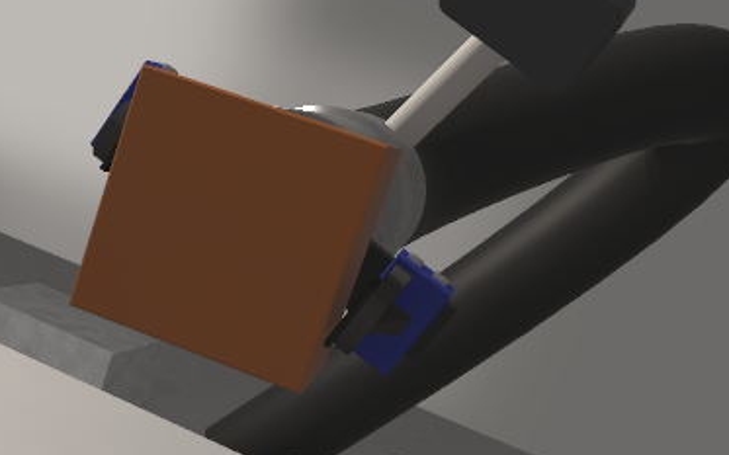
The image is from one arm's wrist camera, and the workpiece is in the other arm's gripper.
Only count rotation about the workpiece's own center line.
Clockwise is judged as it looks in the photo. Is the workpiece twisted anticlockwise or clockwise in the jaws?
Anticlockwise
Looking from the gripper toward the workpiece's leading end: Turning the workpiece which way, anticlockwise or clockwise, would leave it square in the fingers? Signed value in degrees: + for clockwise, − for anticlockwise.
-18.2
